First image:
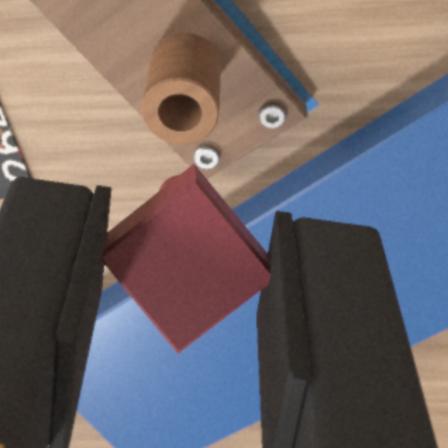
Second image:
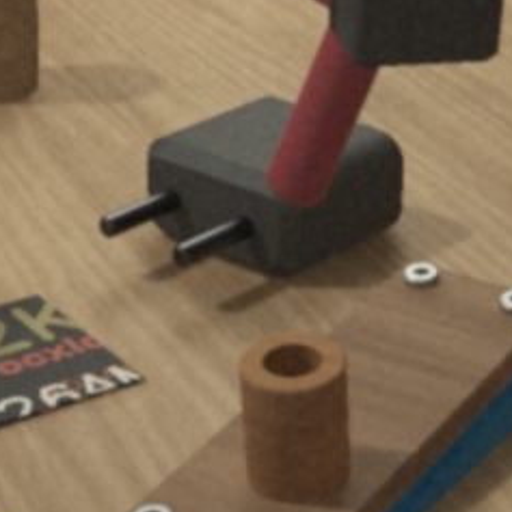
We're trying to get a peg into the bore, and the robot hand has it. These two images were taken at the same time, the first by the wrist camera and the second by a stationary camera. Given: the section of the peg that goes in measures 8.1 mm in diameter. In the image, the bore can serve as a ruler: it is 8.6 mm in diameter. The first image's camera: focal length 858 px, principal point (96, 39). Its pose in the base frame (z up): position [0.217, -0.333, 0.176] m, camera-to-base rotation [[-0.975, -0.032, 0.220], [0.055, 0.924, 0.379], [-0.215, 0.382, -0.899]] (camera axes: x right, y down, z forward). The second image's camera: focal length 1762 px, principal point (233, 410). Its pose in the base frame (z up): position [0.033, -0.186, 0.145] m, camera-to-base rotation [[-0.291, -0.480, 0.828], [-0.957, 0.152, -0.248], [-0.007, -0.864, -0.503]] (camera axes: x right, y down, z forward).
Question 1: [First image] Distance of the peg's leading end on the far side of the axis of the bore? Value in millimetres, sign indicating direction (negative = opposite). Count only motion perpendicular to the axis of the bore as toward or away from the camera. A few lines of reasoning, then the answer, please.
The first image: leading end at (181, 197), bore at (179, 112)
The second image: leading end at (291, 193), bore at (292, 360)
Let g be the gap along the axis, d the offset away from the first image's camera, and s the offset to the right in the first image
s ≈ 1.9 mm
In the first image it looks 13.8 mm out along the axis: 0.53 g + 0.85 d - 0.01 s = 13.8
In the second image it looks 21.6 mm out along the axis: 0.83 g - 0.1 d - 0.54 s = 21.6
Solving: g = 27.2 mm, d = -0.7 mm
Answer: -0.7
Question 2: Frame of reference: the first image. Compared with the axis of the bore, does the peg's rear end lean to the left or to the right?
Right
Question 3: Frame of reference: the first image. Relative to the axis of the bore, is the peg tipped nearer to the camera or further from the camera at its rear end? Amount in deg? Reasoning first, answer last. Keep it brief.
Leading end at (181, 197)
30 mm back along its center line: (186, 253)
If it were straight, that would be at (168, 334)
The difference has a component of 69.0 px nearer to the camera
At about 5.66 px/mm, that's 69.0 / 5.66 = 12.2 mm
Its rear end leans asin(12.2 / 30) = 24° that way, so its leading end points further from the camera
Answer: Nearer, 24°
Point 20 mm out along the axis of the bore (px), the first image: (172, 174)
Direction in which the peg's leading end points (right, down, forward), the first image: [0.08, -0.06, 0.99]
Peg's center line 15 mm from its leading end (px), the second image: (335, 91)
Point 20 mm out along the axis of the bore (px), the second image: (285, 235)
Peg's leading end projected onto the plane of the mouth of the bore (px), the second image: (300, 367)
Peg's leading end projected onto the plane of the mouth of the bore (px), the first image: (190, 110)
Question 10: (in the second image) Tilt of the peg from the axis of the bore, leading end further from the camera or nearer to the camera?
Nearer
